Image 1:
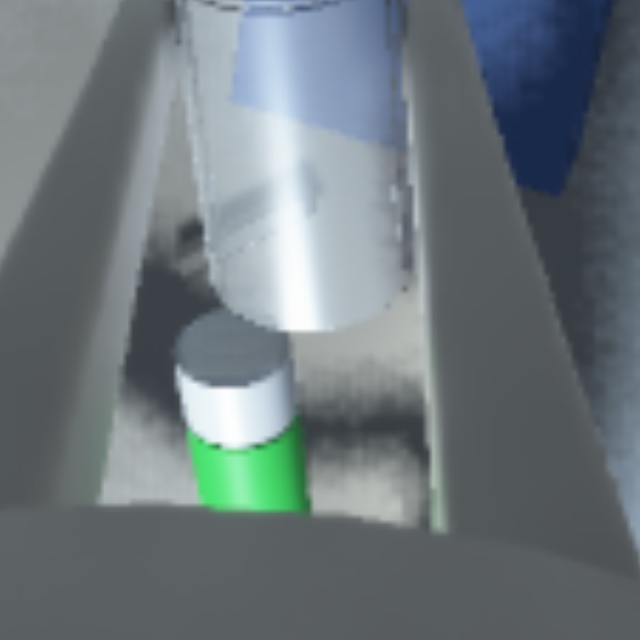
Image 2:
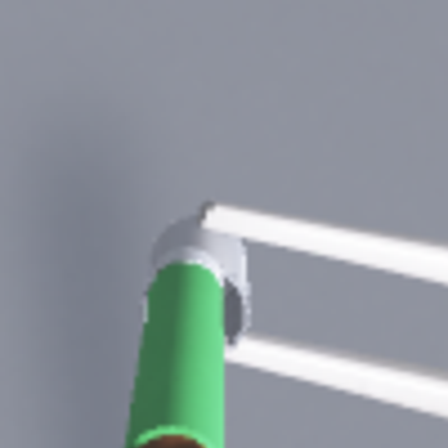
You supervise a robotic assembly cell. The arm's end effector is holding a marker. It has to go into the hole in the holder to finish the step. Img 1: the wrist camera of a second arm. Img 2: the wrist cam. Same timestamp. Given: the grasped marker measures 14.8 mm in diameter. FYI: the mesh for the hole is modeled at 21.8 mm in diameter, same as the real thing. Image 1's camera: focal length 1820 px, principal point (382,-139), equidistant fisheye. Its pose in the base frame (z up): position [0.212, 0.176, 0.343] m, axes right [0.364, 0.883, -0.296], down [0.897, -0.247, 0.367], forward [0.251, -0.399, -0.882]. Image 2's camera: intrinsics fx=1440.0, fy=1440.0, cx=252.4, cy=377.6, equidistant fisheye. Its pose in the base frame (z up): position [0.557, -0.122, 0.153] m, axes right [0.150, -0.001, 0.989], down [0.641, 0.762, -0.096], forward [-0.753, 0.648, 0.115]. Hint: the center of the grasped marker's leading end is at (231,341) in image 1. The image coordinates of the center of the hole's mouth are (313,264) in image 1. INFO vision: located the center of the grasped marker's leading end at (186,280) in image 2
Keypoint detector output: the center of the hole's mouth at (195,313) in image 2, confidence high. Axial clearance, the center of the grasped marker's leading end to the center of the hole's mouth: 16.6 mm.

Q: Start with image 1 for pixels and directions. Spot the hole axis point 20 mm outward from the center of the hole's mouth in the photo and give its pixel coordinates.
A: (326,382)
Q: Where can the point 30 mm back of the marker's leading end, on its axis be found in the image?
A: (255,497)
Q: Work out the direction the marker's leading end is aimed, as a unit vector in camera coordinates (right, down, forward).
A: [-0.05, -0.88, -0.48]
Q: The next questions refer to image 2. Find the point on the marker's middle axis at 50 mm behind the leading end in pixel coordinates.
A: (181,355)
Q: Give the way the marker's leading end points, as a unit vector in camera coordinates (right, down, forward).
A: [-0.02, -0.33, 0.94]
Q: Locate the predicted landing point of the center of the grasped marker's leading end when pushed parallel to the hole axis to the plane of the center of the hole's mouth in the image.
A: (188,259)
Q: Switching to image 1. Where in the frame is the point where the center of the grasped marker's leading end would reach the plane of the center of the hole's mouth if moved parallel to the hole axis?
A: (216,243)
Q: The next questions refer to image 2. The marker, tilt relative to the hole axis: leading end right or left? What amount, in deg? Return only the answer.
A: 0 degrees
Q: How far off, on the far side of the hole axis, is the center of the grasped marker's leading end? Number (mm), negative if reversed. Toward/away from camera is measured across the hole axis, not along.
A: -12
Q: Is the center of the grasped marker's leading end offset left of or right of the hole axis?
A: Left
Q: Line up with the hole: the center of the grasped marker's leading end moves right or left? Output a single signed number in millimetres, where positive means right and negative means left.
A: +2
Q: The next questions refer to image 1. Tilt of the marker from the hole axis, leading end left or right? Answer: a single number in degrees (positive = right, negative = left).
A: 0
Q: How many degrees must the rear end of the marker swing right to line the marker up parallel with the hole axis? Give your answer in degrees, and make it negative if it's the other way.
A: 0
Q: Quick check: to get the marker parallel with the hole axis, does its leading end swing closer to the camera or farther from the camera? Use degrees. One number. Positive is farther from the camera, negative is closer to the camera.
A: 0
